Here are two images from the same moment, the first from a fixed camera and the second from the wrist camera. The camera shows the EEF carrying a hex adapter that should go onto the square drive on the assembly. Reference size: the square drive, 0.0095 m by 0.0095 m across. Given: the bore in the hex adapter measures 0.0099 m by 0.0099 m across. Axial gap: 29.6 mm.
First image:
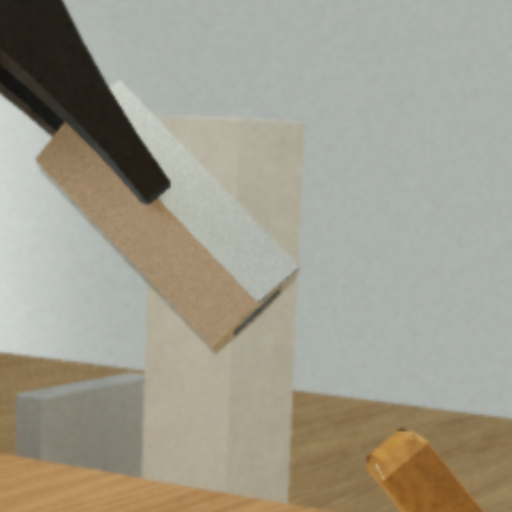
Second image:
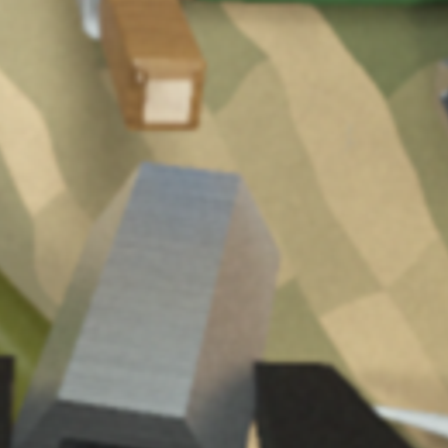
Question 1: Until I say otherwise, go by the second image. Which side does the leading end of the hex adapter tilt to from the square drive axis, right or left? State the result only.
right
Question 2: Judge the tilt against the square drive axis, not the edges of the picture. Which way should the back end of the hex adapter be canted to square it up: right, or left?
It should be canted right.
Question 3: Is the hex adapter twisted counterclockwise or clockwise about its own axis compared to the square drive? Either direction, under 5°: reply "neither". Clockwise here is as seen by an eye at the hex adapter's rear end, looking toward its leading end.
neither
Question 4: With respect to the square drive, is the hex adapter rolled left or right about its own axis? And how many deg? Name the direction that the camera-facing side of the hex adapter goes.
left, 1°
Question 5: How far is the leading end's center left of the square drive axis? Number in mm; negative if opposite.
3
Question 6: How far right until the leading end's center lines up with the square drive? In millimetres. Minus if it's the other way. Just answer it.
3
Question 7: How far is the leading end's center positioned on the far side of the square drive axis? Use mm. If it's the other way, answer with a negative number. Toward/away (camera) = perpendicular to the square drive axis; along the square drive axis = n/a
1
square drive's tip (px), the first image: (389, 446)
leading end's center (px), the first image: (257, 312)
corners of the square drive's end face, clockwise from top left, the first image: (363, 457), (400, 425), (415, 434), (377, 467)
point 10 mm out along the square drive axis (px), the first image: (350, 398)
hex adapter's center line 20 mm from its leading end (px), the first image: (168, 219)
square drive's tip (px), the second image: (167, 102)
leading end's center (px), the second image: (185, 239)
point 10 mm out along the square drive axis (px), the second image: (180, 137)
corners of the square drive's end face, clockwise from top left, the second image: (139, 72), (201, 72), (195, 131), (134, 131)
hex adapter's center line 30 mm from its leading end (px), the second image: (136, 415)
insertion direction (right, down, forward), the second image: [-0.09, -0.59, 0.81]
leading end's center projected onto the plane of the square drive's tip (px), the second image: (147, 121)
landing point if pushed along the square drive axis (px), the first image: (372, 453)
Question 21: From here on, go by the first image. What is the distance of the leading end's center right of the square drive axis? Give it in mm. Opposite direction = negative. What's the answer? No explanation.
-3
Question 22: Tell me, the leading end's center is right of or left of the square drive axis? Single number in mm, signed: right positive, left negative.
-3
